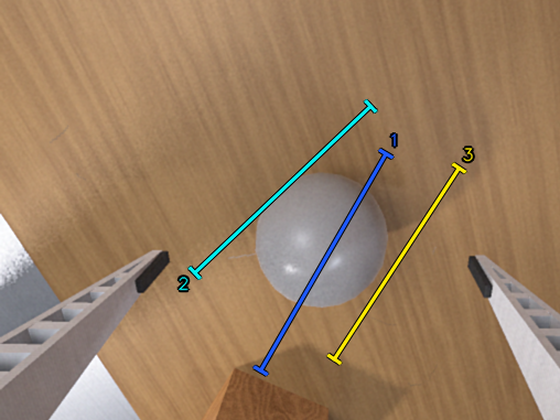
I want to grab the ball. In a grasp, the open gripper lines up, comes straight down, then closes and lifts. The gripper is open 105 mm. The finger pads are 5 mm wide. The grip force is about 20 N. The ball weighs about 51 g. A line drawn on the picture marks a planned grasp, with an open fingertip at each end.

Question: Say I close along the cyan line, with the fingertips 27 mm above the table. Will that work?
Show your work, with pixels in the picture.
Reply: Open fingertips: [194, 272] and [370, 106]
Way in: clear.
The fingers overlap it by 13 mm from their tips.
They only catch its edge, so the first finger pushes it aside.
Answer: No.
